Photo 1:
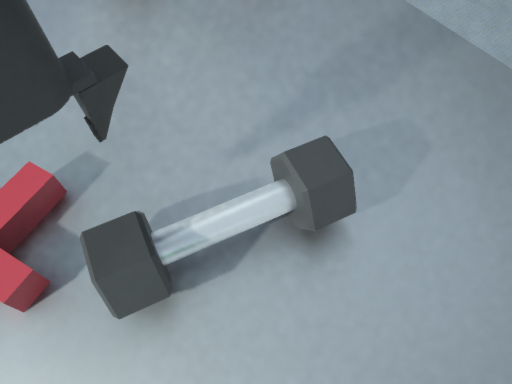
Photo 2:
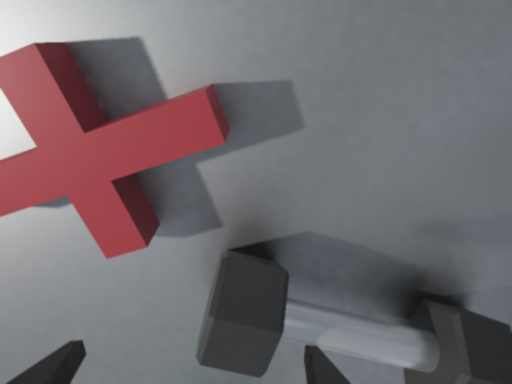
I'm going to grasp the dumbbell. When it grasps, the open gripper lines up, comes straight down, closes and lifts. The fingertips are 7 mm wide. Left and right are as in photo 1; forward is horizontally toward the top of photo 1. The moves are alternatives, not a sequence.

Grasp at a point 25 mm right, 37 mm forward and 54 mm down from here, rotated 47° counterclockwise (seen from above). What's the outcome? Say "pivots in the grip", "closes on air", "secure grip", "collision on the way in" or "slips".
collision on the way in

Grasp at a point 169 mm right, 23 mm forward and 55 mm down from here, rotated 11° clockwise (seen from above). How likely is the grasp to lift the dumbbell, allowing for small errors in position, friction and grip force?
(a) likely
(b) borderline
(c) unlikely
b

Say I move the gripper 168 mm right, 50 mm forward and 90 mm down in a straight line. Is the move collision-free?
No

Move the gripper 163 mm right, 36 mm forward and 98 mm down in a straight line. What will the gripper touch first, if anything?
The dumbbell
